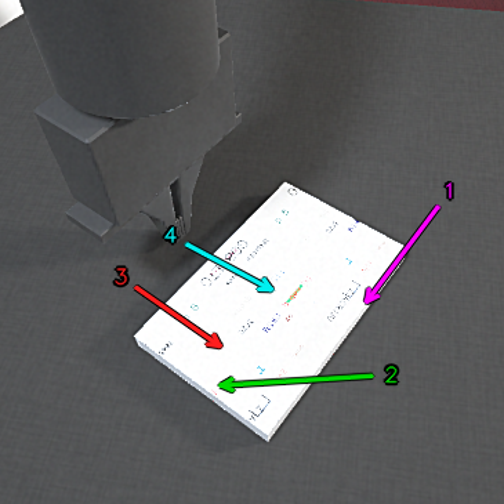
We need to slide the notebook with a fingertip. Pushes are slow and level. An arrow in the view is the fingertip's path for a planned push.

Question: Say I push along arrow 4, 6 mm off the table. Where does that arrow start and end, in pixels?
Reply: From (187, 244) to (271, 289)

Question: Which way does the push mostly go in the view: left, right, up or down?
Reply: right

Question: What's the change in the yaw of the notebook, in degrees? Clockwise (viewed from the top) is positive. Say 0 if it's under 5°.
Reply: 0
